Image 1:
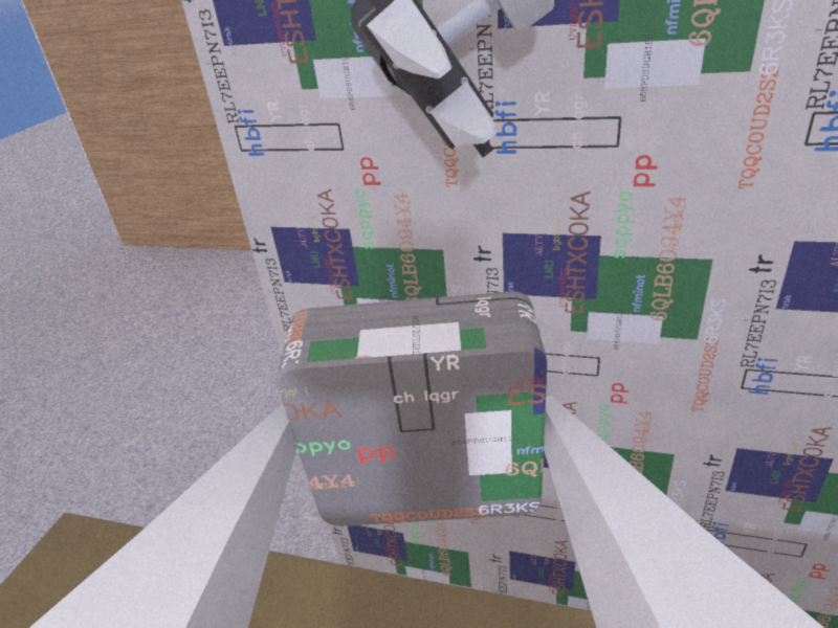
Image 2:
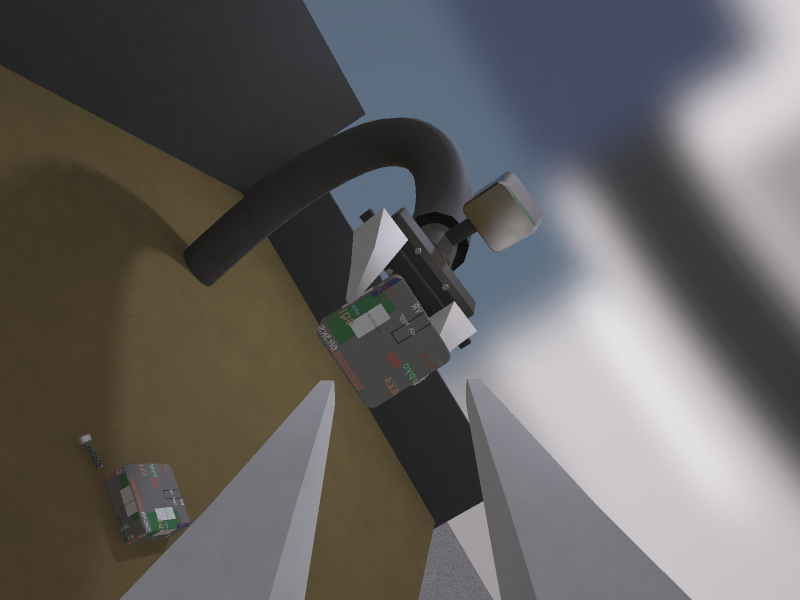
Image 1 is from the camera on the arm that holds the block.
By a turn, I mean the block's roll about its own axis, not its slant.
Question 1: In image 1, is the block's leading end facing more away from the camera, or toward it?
Away
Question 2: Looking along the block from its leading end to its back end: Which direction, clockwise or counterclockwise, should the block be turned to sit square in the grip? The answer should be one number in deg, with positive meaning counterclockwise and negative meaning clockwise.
5
